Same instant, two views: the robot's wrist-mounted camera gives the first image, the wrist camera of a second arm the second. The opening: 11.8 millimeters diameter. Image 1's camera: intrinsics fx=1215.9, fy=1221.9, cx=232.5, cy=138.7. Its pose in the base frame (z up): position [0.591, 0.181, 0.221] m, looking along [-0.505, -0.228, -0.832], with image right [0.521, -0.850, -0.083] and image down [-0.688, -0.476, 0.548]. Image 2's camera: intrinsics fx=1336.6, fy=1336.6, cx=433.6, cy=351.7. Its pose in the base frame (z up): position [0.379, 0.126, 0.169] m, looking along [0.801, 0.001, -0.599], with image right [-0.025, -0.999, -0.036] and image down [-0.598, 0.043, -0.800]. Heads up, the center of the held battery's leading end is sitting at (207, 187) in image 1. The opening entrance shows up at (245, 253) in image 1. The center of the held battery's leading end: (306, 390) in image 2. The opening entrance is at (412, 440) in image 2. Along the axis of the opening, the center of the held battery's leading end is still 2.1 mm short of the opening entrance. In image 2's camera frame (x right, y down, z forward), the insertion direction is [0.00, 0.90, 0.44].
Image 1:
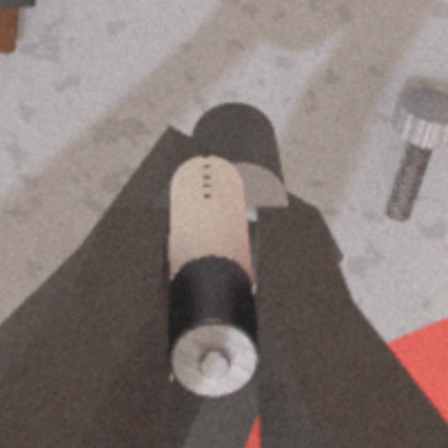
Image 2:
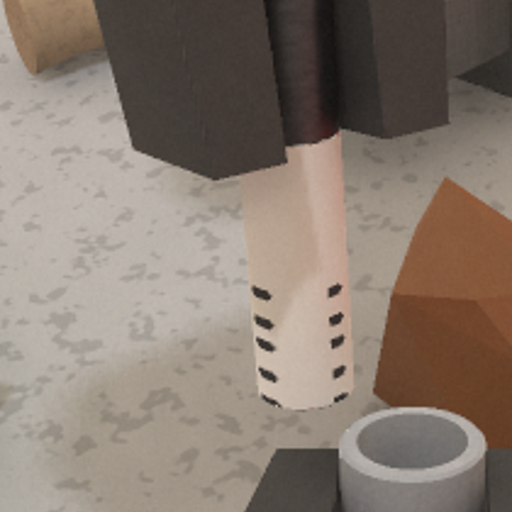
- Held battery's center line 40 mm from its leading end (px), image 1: (213, 340)
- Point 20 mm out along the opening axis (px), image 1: (253, 329)
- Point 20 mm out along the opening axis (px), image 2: (410, 265)
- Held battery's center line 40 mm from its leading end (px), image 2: (280, 22)
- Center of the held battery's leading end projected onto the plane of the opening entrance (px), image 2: (307, 406)
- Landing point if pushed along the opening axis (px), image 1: (206, 181)
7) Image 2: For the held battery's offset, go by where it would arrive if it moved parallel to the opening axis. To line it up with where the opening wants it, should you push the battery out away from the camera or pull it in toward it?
Pull in
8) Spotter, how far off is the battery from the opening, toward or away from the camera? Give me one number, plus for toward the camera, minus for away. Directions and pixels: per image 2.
-8.1 mm
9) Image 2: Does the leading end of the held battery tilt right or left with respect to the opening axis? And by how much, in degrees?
Right, 1°
